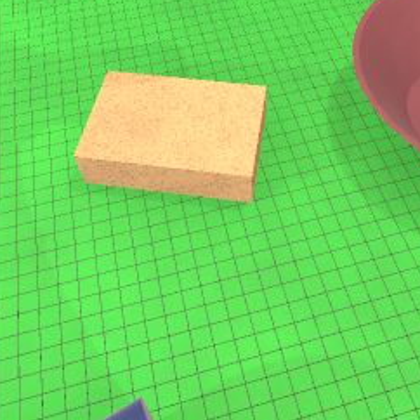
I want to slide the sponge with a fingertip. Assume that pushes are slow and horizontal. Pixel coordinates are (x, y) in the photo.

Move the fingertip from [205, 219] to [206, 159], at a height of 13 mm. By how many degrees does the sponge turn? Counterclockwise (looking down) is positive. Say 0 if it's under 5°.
19
